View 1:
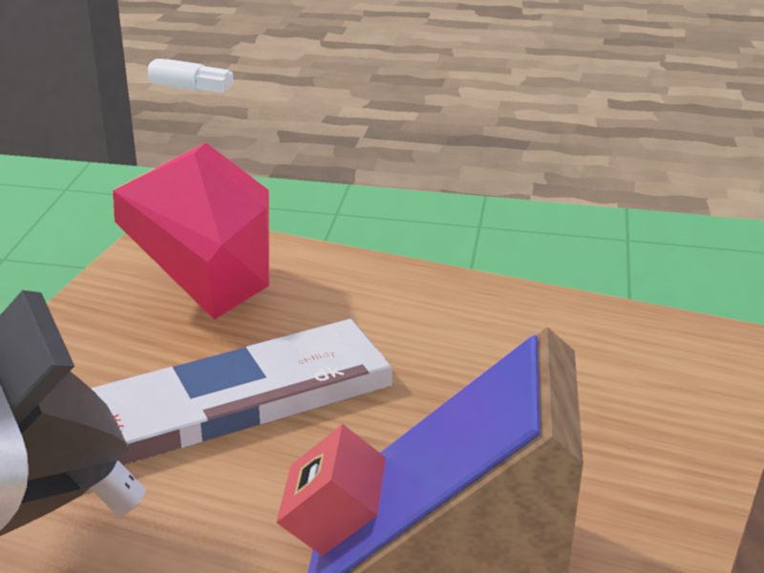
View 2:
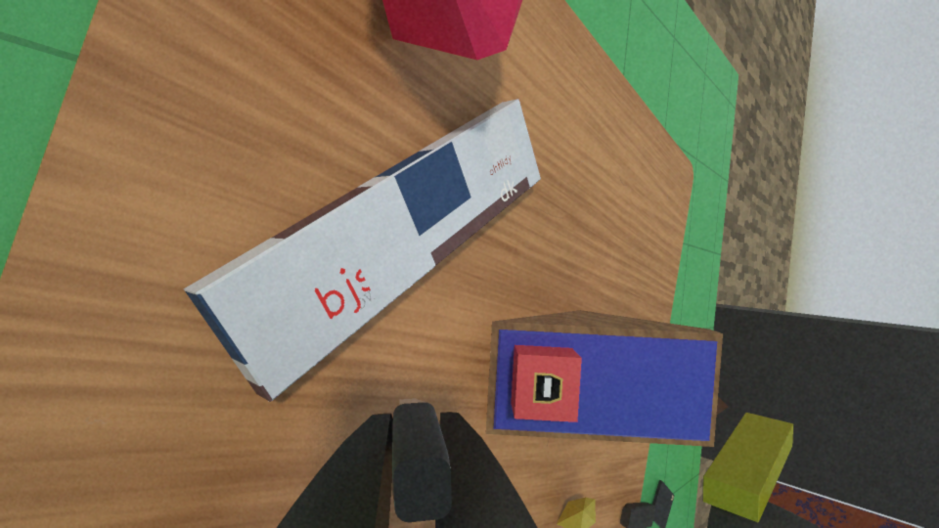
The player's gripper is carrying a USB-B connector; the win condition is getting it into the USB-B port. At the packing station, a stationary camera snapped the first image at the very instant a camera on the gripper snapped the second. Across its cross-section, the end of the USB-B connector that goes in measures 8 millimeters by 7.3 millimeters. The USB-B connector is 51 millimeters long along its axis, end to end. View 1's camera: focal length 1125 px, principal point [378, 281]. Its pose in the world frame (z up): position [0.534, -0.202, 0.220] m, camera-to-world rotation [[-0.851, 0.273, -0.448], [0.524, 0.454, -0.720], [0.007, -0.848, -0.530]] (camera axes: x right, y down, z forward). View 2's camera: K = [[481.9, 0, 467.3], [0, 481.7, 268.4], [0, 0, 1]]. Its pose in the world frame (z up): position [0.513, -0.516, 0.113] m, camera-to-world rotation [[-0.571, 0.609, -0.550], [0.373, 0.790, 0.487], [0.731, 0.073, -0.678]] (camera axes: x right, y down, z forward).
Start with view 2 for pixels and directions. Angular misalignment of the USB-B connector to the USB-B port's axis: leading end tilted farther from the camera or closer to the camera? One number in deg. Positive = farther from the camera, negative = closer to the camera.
4

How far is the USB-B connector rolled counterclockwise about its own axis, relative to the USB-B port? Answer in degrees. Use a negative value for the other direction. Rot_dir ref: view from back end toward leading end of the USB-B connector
5

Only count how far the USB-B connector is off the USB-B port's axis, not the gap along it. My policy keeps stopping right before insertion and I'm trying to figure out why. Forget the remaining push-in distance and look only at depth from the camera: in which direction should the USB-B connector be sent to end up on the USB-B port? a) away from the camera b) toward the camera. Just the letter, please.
a

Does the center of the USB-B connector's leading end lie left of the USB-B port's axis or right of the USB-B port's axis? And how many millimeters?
Left, 41.6 mm

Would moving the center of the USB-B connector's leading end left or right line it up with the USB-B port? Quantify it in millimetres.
Right, 41.6 mm

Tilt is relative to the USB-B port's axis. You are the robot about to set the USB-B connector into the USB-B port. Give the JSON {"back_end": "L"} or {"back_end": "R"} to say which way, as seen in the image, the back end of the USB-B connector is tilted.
{"back_end": "R"}
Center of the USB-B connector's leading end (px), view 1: [134, 502]
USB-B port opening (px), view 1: [309, 472]
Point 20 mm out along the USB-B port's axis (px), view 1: [249, 427]
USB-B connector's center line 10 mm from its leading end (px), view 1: [108, 476]
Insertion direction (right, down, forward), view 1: [0.73, 0.61, 0.29]
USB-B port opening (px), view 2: [547, 388]
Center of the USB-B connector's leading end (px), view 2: [413, 412]
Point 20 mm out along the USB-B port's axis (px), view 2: [558, 408]
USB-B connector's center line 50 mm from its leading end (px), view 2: [422, 487]
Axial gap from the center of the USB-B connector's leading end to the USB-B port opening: 25.5 mm
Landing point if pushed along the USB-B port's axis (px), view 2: [422, 386]
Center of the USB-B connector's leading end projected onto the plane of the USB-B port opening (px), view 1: [209, 555]

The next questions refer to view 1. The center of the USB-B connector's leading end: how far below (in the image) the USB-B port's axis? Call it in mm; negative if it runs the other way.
32.3

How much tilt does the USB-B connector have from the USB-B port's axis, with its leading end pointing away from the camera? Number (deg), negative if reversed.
2

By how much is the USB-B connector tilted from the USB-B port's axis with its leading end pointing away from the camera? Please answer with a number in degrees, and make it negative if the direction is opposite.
2
